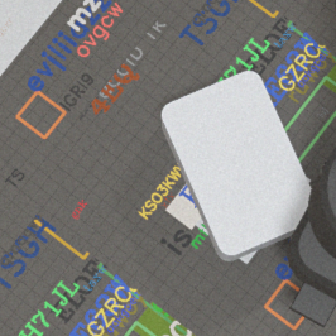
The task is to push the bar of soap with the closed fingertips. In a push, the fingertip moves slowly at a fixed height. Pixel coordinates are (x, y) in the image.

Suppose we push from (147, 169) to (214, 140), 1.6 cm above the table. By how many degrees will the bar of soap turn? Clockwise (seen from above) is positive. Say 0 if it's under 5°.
24
